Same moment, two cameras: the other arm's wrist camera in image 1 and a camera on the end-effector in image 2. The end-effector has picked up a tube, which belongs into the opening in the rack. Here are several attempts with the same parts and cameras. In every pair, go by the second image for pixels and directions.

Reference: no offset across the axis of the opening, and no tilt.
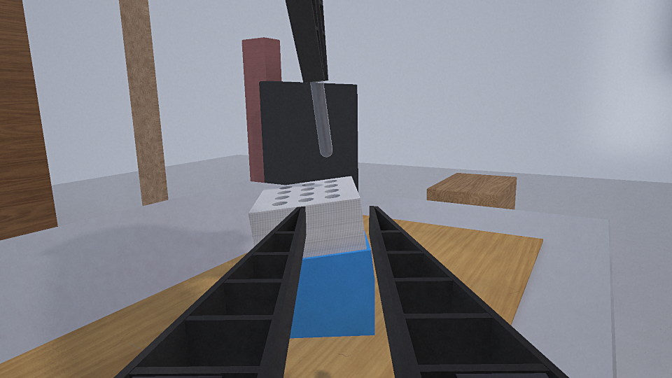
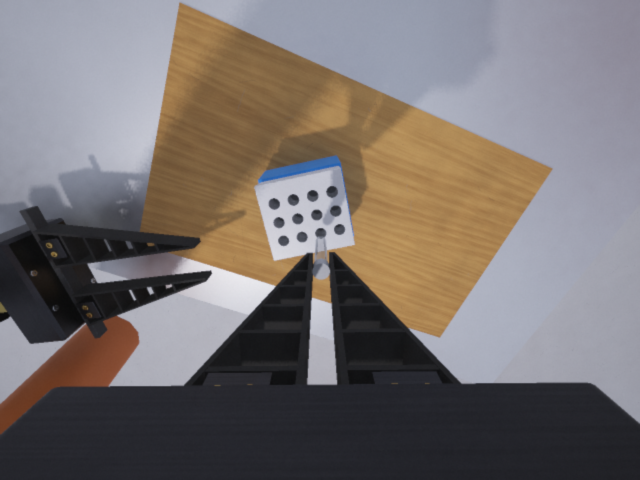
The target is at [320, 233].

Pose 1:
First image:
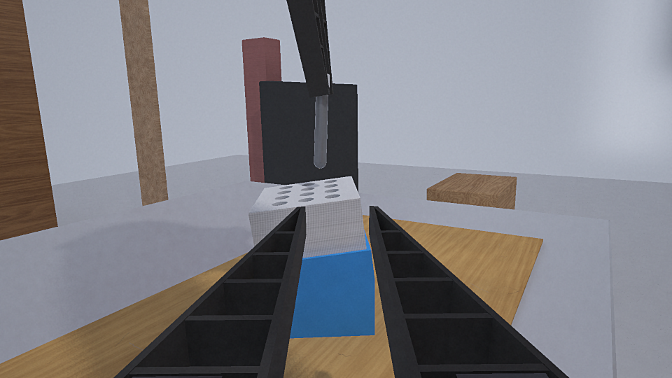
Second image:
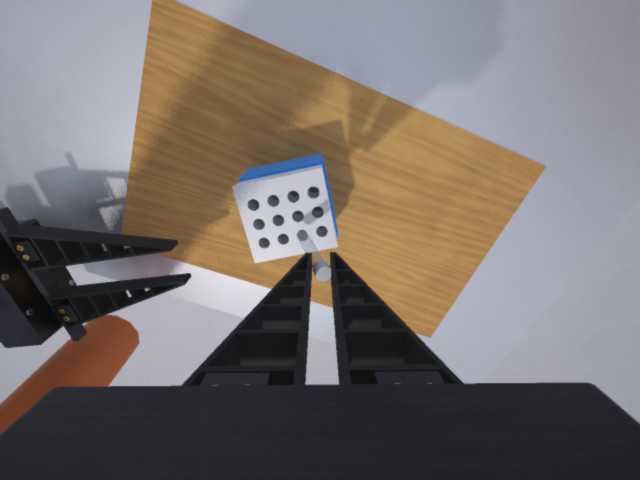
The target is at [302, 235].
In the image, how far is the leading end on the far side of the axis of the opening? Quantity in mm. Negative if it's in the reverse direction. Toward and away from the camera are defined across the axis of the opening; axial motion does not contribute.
-6
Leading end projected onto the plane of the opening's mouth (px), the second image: [302, 228]

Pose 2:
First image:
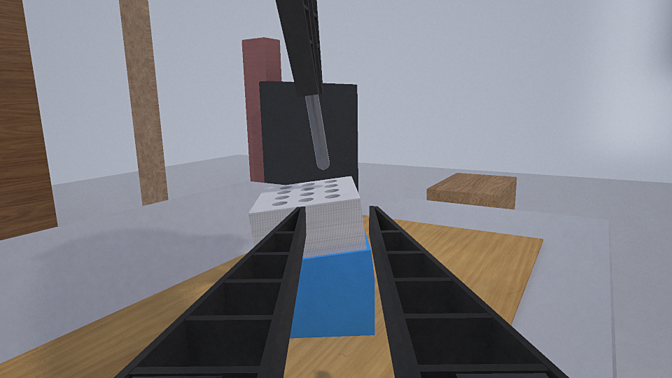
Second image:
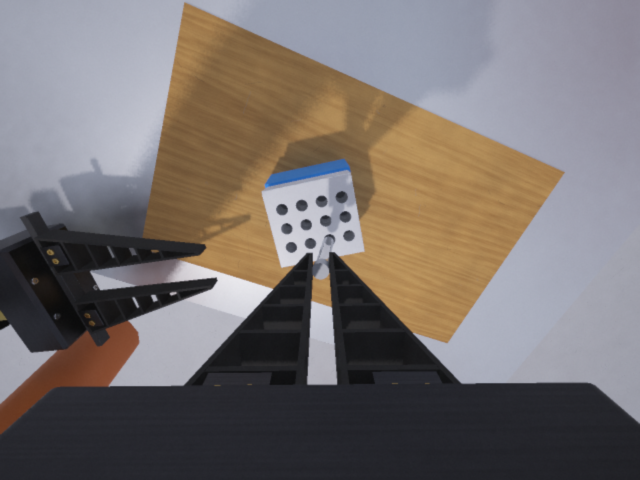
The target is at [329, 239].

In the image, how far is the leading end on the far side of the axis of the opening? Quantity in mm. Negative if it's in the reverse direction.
-3
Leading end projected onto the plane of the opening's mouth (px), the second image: [328, 236]

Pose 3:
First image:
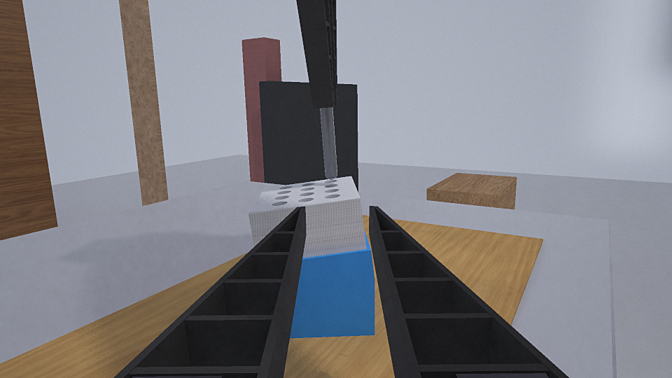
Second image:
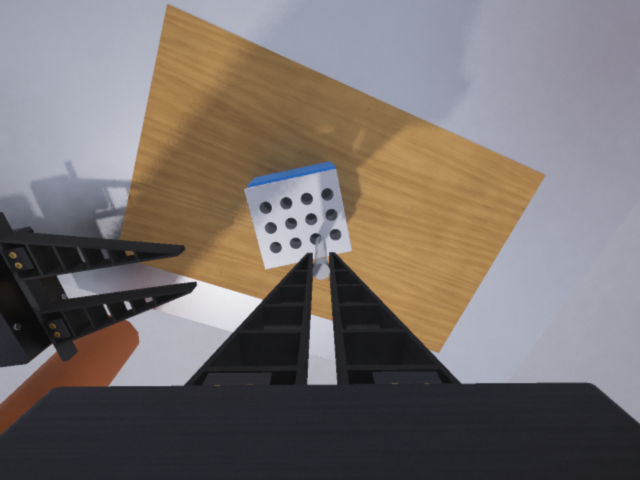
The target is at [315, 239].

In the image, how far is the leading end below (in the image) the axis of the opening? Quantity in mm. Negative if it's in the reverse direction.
0
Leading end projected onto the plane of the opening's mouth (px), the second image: [320, 239]
